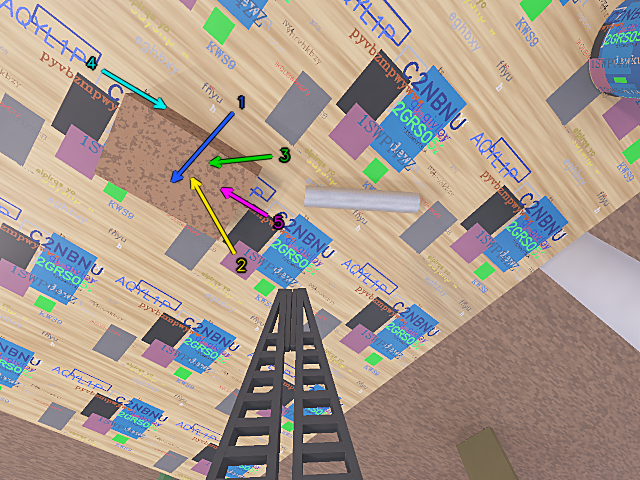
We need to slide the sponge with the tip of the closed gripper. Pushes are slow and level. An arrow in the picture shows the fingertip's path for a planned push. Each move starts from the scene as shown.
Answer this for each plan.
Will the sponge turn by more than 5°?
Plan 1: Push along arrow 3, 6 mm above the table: Yes.
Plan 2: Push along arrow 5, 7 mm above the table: No.
